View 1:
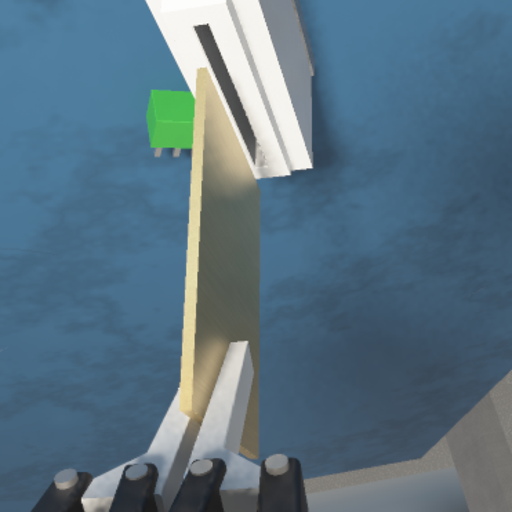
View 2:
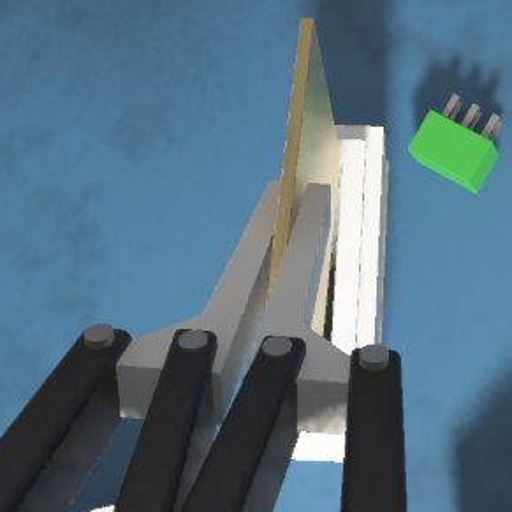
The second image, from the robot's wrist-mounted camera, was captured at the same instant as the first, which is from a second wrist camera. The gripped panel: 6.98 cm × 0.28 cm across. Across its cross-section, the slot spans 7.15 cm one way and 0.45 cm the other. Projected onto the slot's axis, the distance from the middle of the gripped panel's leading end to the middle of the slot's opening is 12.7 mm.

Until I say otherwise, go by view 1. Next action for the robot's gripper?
Swing the gripped panel's back end 3 degrees to the near side, pivoting on its leading end. Then slide it straight in.
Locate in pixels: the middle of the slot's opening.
(234, 105)
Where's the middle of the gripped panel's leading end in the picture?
(232, 137)
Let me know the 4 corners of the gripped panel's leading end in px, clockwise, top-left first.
(197, 68), (207, 67), (260, 189), (252, 190)
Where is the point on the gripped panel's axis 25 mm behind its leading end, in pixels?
(231, 208)
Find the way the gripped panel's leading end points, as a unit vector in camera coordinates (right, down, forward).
[-0.01, -0.91, 0.41]
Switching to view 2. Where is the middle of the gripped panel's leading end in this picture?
(324, 274)
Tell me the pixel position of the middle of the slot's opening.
(327, 278)
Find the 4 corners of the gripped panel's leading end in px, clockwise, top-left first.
(331, 157), (340, 157), (316, 403), (305, 402)
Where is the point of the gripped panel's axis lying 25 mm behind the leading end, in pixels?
(316, 254)
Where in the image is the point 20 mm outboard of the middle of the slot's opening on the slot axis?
(322, 268)
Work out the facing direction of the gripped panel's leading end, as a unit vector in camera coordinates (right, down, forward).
[0.02, 0.40, 0.92]
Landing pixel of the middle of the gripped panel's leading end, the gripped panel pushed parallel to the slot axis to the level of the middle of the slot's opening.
(327, 280)
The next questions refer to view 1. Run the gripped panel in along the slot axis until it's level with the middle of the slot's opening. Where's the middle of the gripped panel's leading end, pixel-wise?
(234, 104)
